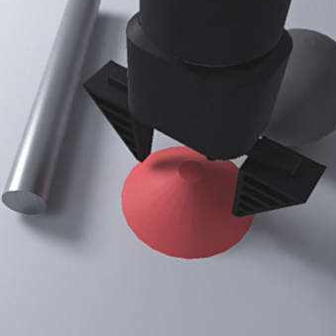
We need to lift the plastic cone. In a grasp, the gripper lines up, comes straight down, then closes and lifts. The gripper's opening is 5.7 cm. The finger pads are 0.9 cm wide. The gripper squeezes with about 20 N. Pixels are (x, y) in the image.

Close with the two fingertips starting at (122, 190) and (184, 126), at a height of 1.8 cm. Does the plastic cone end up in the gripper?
No.
